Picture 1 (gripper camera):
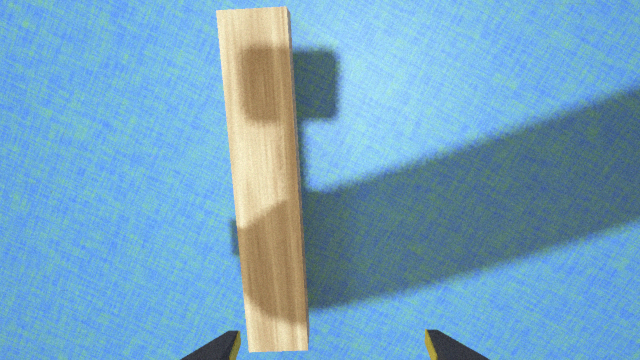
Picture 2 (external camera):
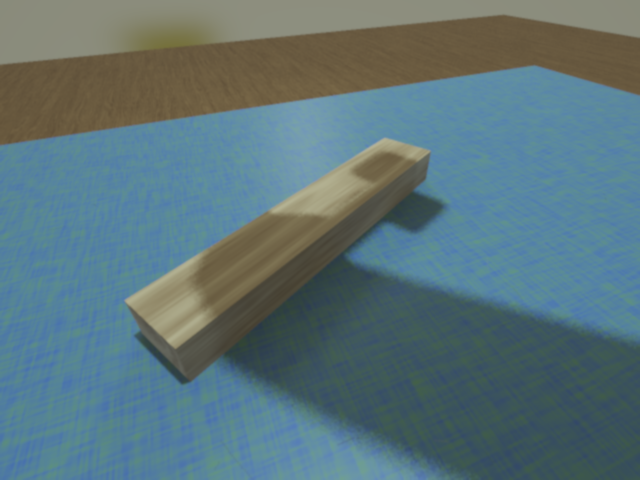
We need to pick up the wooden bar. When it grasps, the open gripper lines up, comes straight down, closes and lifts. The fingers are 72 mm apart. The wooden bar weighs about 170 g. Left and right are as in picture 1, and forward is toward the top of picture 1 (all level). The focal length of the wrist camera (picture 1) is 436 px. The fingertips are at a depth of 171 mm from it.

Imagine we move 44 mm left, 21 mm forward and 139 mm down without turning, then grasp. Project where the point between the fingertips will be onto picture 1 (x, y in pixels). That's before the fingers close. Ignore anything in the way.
(267, 194)

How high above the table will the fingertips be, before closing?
23 mm

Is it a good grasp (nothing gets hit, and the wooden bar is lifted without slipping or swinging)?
Yes

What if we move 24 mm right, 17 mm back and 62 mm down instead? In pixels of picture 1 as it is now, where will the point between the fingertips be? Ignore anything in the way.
(376, 298)

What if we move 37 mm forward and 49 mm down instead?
(331, 210)

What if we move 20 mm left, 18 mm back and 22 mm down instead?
(287, 343)

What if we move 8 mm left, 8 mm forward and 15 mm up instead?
(311, 340)

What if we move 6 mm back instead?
(332, 349)

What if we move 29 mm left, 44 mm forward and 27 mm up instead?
(238, 258)
